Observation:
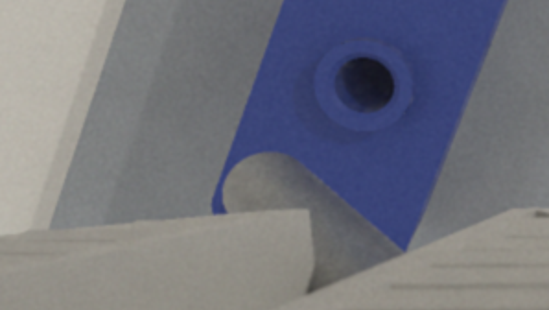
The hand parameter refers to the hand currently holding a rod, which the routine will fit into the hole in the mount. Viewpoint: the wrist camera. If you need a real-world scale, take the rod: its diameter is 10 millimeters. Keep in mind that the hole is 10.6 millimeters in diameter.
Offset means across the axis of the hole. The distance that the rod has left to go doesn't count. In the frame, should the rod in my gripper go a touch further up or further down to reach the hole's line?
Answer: up
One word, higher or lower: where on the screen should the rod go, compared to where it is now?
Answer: higher
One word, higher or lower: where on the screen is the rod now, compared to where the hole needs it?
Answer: lower
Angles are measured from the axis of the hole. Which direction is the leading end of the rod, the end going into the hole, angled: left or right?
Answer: left
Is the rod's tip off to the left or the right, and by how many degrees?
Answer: The left, 28°
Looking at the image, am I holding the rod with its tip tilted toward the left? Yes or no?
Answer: Yes
